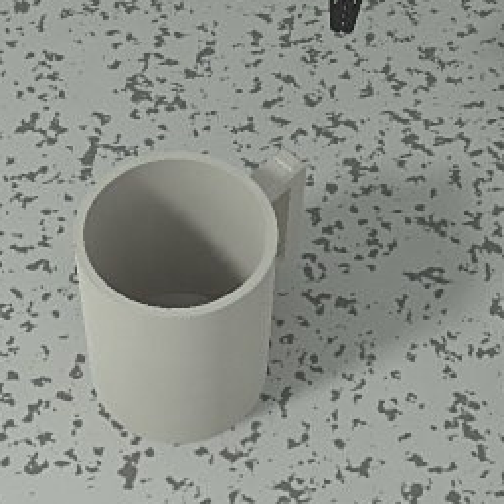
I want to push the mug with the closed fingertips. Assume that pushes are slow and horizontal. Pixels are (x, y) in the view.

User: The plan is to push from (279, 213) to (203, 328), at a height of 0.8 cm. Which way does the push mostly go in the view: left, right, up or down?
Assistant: down

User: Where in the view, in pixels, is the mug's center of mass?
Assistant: (189, 301)

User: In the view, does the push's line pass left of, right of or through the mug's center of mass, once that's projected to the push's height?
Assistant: Through it

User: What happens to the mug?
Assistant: It slides along with almost no turn.
